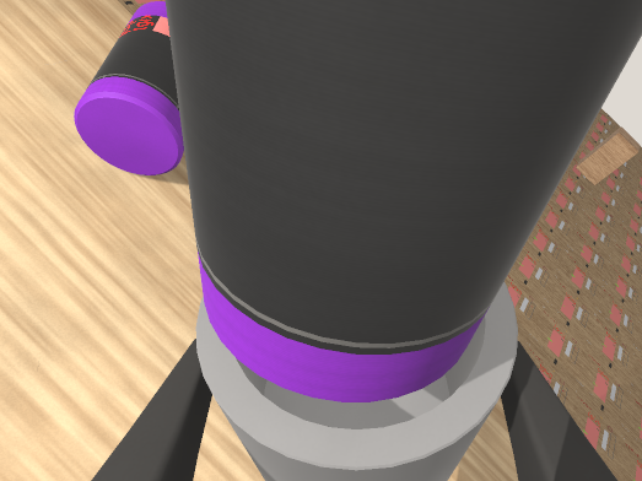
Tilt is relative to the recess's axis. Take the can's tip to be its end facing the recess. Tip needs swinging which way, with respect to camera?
Away from the camera.

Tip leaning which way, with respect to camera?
Toward the camera.

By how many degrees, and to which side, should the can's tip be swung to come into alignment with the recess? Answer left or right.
9.1 degrees, right

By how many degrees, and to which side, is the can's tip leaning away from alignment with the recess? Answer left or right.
9.1 degrees, left

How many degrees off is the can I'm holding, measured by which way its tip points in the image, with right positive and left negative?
-9.1°

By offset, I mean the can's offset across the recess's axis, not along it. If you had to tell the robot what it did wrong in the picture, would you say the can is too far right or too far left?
I'd say it's too far left.
